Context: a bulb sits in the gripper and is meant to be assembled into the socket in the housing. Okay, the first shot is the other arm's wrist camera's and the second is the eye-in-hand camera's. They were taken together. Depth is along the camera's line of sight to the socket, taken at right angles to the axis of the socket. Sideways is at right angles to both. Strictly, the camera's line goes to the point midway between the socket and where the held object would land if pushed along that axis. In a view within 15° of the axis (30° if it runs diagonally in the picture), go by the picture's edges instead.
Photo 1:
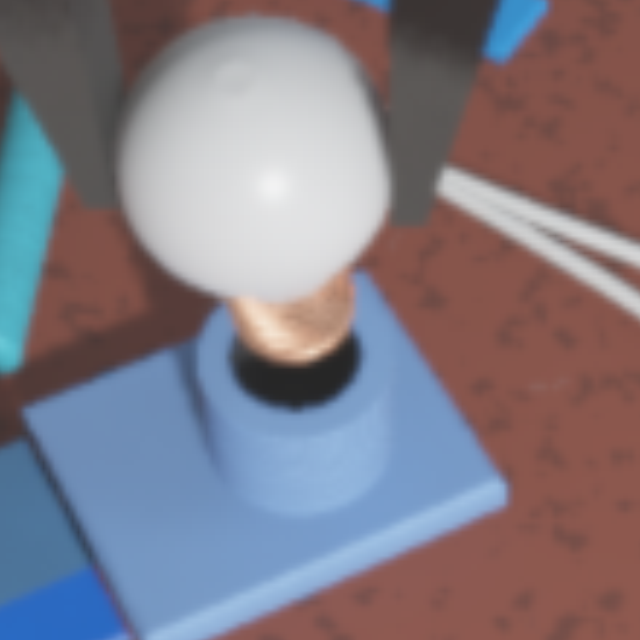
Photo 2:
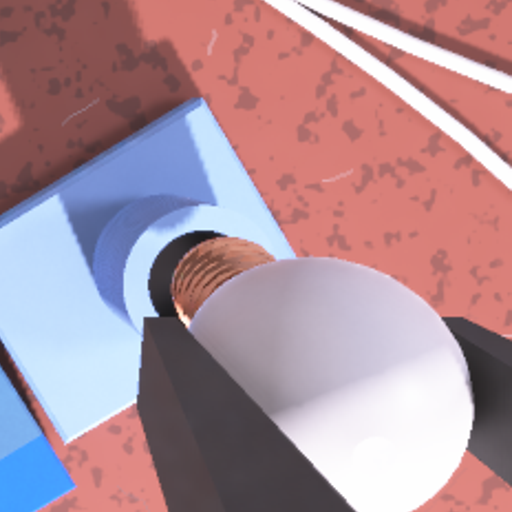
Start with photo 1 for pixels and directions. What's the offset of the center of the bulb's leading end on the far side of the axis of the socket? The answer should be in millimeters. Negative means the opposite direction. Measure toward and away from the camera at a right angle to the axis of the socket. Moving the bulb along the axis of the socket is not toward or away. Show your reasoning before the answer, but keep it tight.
Photo 1: leading end at (293, 305), socket at (295, 356)
Photo 2: leading end at (223, 284), socket at (202, 283)
Let g be the gap along the axis, d the offset away from photo 1's camera, and s the offset to the right in photo 1
s ≈ 0.1 mm
In photo 1 it looks 6.6 mm out along the axis: 0.58 g + 0.81 d = 6.6
In photo 2 it looks 2.9 mm out along the axis: 0.39 g - 0.52 d + 0.76 s = 2.9
Solving: g = 9.3 mm, d = 1.5 mm
Answer: 1.5

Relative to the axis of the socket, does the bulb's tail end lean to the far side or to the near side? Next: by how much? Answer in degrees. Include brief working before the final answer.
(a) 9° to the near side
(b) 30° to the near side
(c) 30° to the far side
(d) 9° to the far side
Leading end at (293, 305)
50 mm back along its center line: (238, 94)
If it were straight, that would be at (280, 36)
The difference has a component of 50.2 px to the near side
At about 6.52 px/mm, that's 50.2 / 6.52 = 7.7 mm
Its tail end leans asin(7.7 / 50) = 9° that way, so its leading end points to the far side
Answer: a
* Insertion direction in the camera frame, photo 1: [-0.01, 0.63, 0.77]
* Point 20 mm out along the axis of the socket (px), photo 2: (252, 308)
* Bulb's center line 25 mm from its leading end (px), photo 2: (280, 349)
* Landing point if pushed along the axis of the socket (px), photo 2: (201, 274)
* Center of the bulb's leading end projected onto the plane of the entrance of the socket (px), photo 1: (295, 346)
